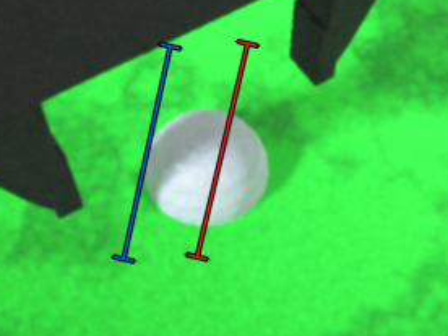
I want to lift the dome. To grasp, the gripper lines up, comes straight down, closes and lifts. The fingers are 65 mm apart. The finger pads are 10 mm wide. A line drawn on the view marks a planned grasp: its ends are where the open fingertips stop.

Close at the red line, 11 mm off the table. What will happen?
It slips out of the fingers as they lift.
